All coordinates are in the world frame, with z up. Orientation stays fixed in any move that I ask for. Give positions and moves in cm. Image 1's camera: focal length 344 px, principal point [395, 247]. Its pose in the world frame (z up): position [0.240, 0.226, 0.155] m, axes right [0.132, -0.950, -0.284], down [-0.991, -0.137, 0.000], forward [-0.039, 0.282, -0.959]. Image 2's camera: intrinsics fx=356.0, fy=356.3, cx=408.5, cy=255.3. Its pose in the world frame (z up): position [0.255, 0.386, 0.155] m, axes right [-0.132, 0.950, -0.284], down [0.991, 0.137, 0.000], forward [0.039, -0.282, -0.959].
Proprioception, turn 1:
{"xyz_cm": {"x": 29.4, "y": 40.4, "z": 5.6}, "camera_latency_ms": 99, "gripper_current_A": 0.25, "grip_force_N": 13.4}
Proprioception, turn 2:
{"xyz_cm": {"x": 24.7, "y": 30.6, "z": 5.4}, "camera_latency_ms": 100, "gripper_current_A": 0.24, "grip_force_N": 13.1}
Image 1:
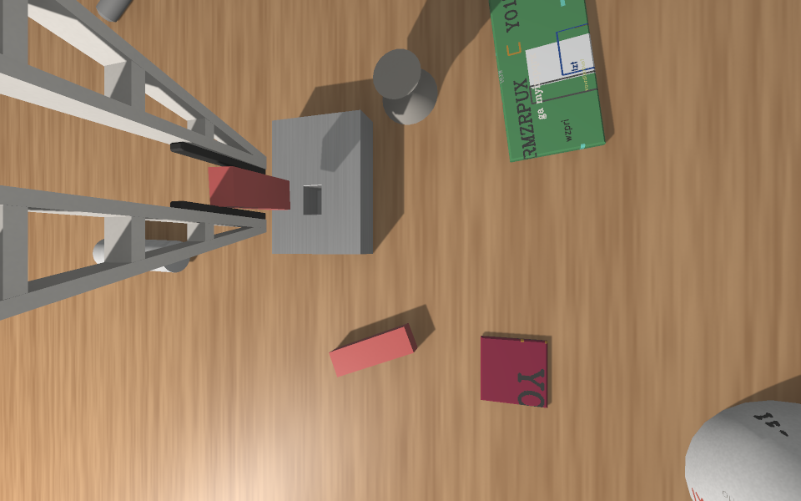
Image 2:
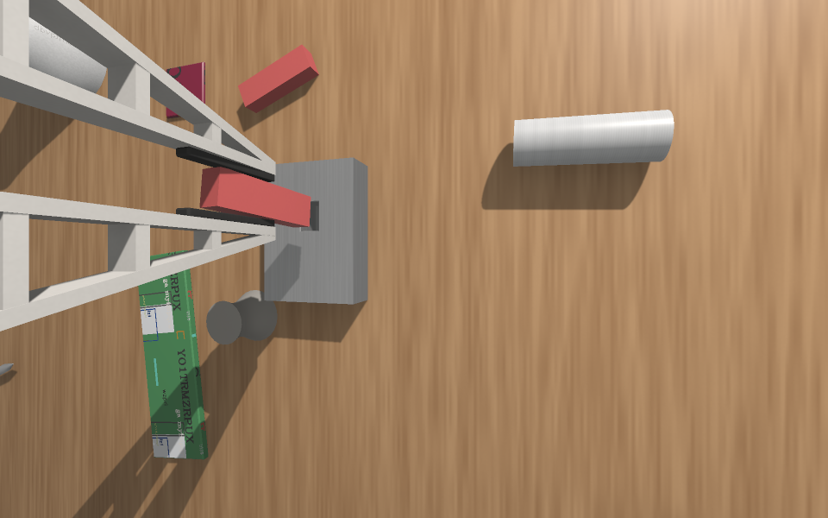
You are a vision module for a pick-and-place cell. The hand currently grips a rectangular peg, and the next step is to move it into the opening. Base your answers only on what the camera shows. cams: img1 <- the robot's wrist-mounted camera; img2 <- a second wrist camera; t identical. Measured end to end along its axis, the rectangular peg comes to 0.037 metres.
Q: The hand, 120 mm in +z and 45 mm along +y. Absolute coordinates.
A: {"x": 24.7, "y": 35.1, "z": 17.4}
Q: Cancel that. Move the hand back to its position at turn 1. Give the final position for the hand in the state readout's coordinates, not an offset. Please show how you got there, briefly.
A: Now at {"x": 24.7, "y": 30.6, "z": 5.4}
Move by {"x": 4.7, "y": 9.8, "z": 0.2}
x: 24.7 + 4.7 = 29.4
y: 30.6 + 9.8 = 40.4
z: 5.4 + 0.2 = 5.6
Final answer: {"x": 29.4, "y": 40.4, "z": 5.6}
